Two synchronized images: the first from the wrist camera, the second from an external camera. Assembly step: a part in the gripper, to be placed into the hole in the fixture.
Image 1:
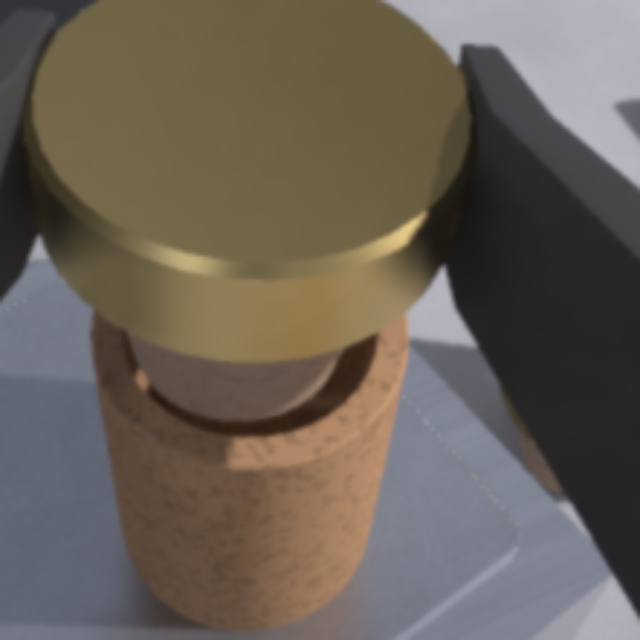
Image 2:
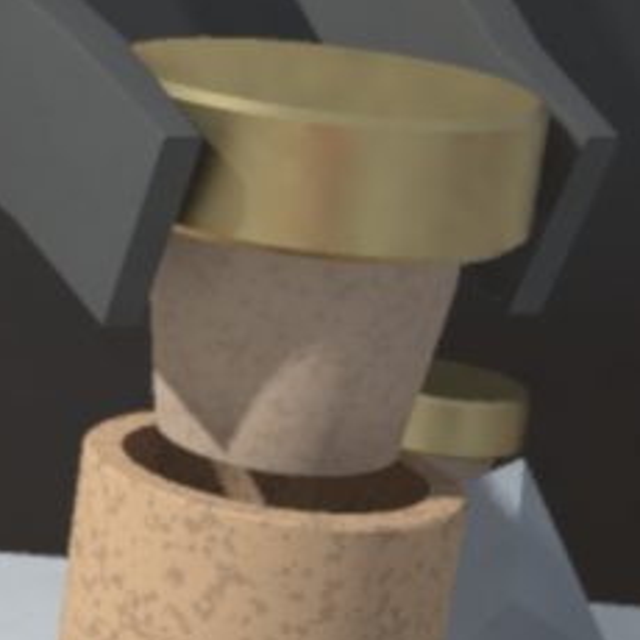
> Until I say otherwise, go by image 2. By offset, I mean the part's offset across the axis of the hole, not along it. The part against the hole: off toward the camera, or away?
away

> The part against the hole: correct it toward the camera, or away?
toward the camera

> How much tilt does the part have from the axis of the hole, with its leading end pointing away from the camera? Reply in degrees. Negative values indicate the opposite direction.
+3

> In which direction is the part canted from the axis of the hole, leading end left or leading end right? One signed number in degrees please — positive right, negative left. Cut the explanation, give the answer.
+1
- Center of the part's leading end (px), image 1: [235, 330]
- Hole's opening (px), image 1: [250, 322]
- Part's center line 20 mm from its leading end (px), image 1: [244, 218]
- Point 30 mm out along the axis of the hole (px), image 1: [254, 154]
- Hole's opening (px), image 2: [274, 464]
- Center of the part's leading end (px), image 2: [276, 434]
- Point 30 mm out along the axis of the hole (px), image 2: [318, 177]
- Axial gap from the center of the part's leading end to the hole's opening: 2.4 mm
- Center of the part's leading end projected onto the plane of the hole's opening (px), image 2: [273, 455]
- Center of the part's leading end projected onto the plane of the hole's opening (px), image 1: [235, 341]
